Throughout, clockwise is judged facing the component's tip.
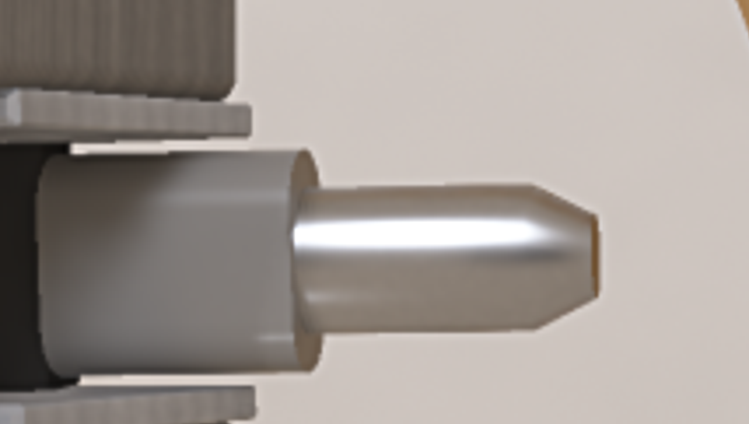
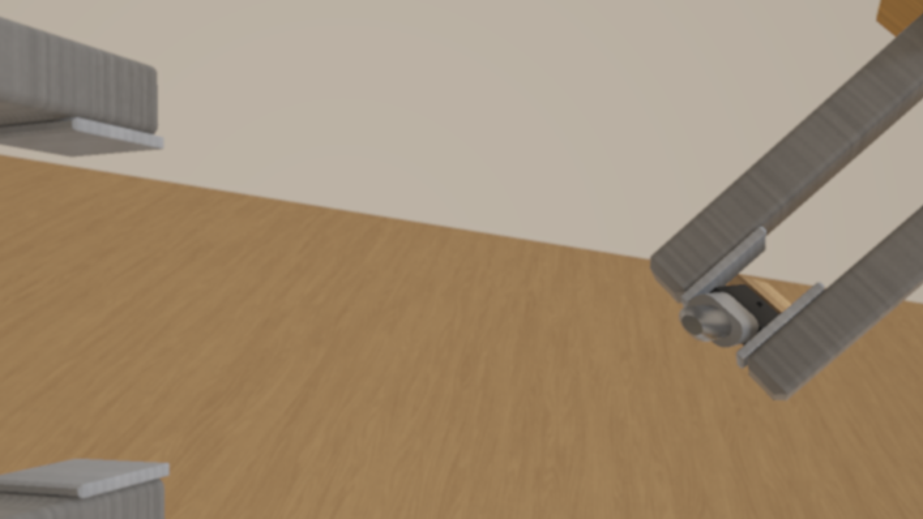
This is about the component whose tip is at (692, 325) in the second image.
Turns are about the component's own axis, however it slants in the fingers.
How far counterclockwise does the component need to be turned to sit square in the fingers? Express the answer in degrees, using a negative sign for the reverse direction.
-3
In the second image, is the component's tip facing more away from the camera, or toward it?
toward
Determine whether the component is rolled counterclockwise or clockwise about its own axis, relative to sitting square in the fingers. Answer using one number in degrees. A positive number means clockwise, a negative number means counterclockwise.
-3
